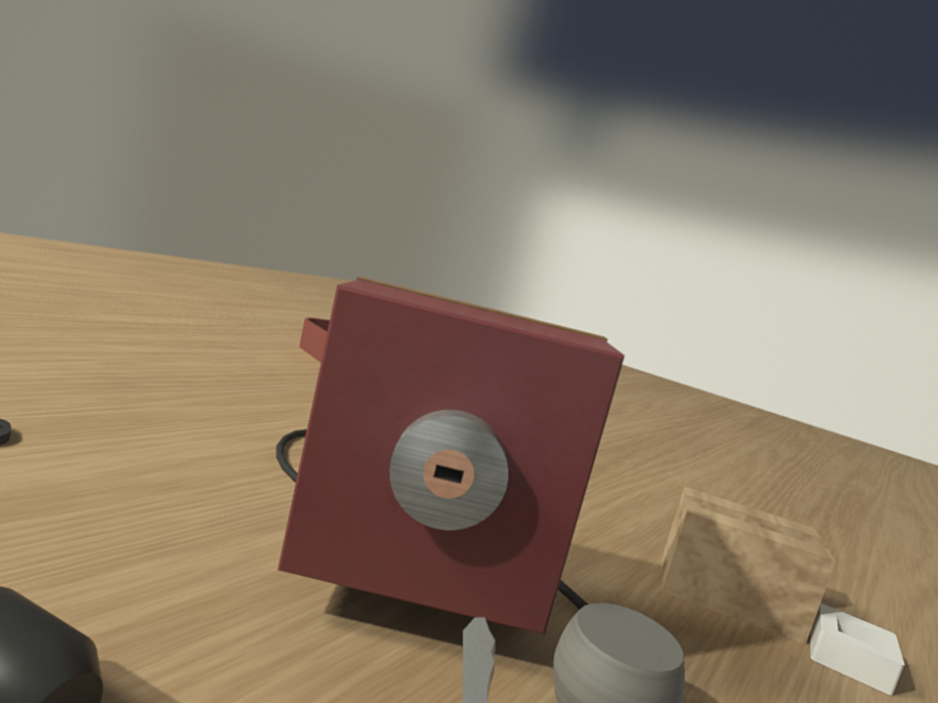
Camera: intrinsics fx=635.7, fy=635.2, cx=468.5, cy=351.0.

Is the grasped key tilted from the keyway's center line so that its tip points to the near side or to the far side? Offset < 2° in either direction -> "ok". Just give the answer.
near side
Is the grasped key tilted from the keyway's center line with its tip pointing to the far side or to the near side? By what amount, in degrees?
near side, 17°
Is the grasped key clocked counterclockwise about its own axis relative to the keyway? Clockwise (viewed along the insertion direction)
yes
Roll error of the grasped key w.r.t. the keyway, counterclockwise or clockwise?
counterclockwise
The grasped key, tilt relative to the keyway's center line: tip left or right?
left
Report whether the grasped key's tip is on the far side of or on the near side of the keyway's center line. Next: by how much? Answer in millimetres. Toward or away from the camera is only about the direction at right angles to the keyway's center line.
far side, 17.9 mm
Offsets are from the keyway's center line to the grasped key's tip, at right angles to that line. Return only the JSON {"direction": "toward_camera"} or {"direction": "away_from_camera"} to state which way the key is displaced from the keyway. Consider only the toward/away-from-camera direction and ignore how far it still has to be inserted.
{"direction": "away_from_camera"}
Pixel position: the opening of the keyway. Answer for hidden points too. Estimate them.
(448, 474)
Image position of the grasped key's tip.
(479, 622)
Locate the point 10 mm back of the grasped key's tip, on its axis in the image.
(480, 667)
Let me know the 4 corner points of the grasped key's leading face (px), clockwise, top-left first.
(474, 617), (484, 617), (484, 627), (475, 627)
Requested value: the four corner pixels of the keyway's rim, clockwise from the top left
(436, 464), (464, 470), (461, 484), (432, 477)
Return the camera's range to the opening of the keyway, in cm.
15.8 cm
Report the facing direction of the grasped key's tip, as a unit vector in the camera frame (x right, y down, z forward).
[0.00, -0.44, 0.90]
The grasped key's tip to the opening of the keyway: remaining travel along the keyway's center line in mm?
33.1 mm
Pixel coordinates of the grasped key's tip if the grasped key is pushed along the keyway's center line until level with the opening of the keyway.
(481, 545)
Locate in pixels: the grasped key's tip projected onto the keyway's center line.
(438, 533)
